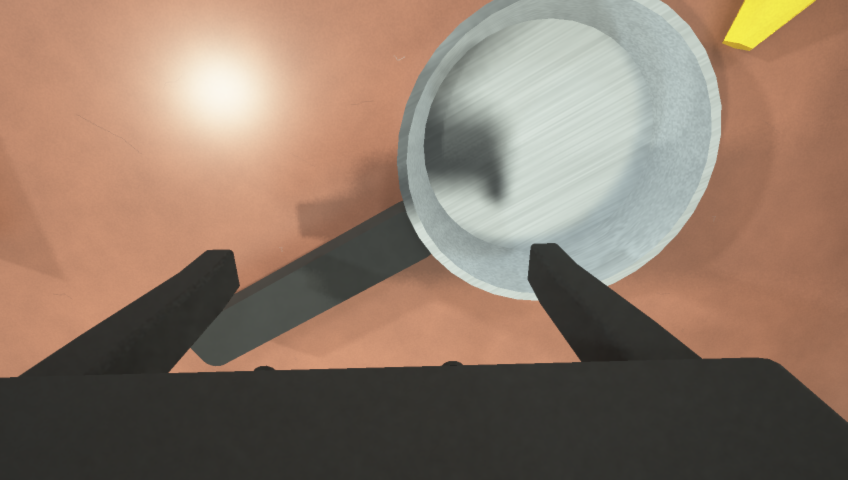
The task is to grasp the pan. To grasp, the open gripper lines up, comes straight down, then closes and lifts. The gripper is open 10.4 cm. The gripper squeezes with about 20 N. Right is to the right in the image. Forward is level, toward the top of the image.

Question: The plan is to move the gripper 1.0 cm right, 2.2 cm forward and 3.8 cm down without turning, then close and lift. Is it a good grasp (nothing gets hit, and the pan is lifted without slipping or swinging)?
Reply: No

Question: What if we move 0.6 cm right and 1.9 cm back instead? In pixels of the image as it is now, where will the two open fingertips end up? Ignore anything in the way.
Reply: (262, 314) and (541, 307)

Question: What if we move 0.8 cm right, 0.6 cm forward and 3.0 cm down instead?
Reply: (279, 223) and (531, 218)
